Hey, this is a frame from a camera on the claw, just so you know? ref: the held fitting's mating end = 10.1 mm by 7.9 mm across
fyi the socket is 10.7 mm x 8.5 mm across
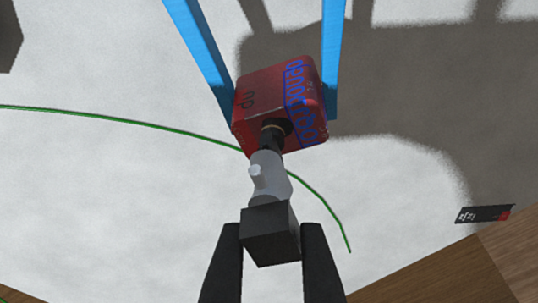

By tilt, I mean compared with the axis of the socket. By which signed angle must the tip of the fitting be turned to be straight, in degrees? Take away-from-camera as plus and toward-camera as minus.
+2°

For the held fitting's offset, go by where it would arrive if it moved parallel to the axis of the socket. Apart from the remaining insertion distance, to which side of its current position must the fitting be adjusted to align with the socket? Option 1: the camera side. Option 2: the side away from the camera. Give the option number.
2

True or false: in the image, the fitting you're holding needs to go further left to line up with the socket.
False

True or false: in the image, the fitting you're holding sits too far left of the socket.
True

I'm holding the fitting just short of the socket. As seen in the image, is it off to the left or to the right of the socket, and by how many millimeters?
To the left, 3.5 mm
